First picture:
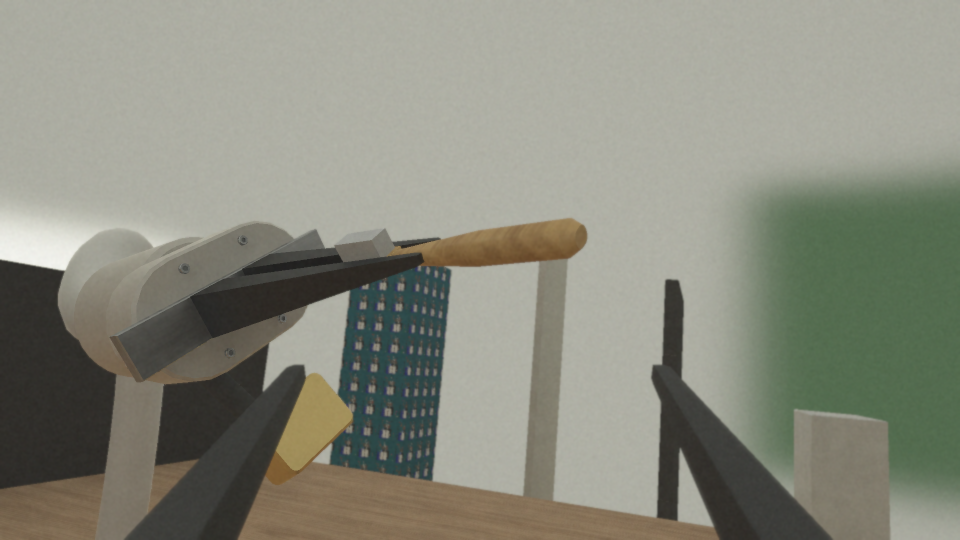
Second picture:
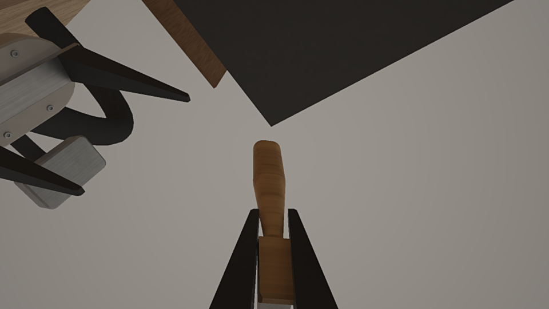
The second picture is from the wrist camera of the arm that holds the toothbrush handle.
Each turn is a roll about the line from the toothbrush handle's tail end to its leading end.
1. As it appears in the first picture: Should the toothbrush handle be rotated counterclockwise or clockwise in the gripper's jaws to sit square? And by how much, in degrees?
clockwise, 8.8 degrees
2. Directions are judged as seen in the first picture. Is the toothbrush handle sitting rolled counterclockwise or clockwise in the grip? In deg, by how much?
counterclockwise, 8.8 degrees
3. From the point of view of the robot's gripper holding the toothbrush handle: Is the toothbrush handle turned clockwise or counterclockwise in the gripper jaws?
clockwise
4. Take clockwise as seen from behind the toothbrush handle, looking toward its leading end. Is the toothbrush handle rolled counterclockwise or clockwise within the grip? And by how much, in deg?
clockwise, 8.8 degrees
